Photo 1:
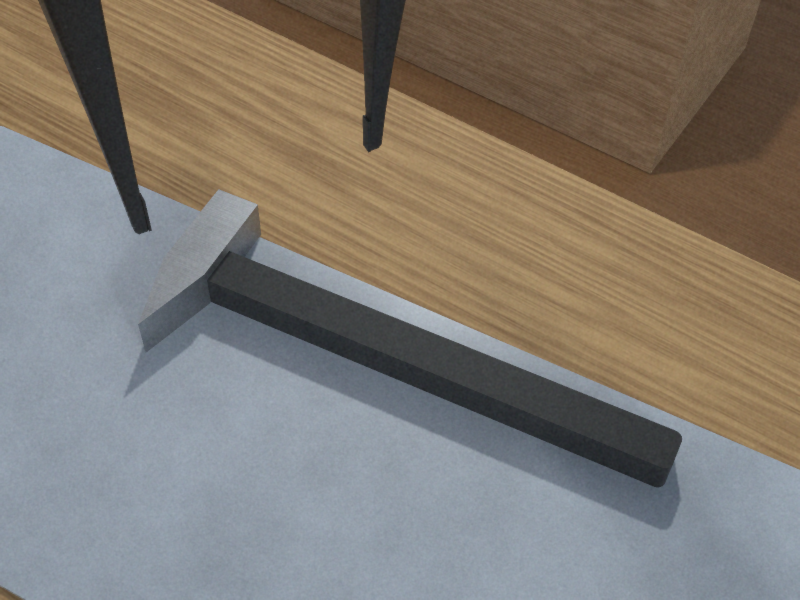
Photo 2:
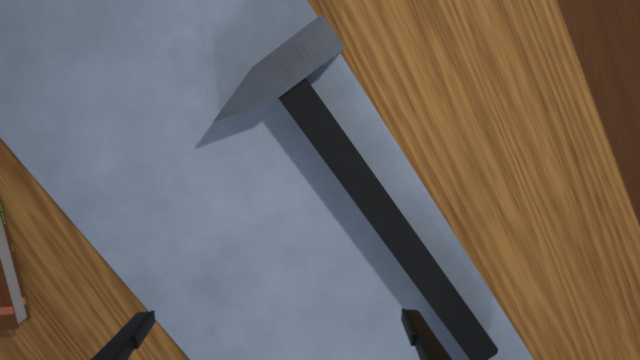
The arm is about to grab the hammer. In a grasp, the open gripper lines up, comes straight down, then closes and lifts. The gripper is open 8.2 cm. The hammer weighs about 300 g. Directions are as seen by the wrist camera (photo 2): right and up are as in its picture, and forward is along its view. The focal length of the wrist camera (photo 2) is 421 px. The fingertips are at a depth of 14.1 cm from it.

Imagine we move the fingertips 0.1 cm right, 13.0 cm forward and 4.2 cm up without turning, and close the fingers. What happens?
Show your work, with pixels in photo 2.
Open fingertips: (235, 184) and (363, 184)
Their height above the table: 0.4 cm
Way in: a finger hits the hammer at (367, 185).
Answer: A finger hits the hammer on the way in.
